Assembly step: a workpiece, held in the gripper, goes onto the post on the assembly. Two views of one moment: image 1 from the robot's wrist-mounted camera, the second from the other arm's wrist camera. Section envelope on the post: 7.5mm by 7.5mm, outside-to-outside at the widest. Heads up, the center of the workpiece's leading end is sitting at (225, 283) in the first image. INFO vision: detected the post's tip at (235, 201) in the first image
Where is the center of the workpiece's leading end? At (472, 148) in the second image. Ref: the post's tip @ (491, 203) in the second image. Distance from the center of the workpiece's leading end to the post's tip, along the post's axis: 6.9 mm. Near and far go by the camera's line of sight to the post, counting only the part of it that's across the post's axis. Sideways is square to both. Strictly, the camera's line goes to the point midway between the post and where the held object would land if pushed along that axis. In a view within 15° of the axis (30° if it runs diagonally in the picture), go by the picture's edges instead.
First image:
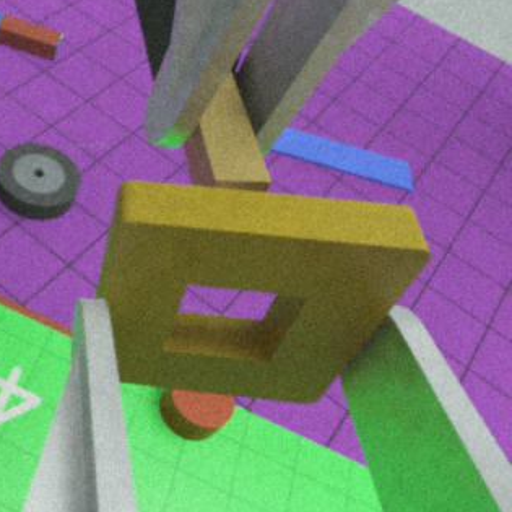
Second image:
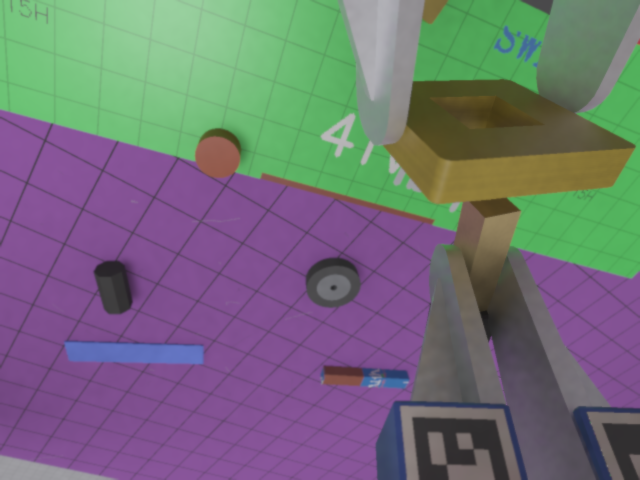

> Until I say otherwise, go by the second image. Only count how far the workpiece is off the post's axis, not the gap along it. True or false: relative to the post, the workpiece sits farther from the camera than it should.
True
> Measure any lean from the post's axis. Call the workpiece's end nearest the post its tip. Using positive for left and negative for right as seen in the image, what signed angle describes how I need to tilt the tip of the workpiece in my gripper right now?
-5°
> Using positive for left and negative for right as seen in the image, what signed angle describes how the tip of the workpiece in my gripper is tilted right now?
5°
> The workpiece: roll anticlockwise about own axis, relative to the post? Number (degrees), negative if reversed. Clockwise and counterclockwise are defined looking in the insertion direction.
0
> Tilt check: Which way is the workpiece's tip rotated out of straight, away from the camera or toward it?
The tip is rotated 4° toward the camera.
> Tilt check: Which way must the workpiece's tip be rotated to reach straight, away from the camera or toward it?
The tip must be rotated 4° away from the camera.
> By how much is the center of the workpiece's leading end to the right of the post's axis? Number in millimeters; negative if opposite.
-6
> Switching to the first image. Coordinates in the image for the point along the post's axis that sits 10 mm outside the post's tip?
(251, 255)
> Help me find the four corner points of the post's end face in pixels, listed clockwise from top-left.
(215, 180), (271, 181), (253, 220), (201, 219)
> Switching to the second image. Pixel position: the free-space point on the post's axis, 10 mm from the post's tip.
(504, 156)
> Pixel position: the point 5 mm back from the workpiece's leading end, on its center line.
(479, 123)
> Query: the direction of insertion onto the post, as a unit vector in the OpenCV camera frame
[0.05, 0.77, 0.64]
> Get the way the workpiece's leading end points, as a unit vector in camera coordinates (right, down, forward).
[-0.06, 0.78, 0.62]
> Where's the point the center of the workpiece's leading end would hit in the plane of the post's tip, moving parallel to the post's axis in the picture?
(465, 178)
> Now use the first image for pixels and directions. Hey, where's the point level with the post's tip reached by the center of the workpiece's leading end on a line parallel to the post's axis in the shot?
(216, 247)
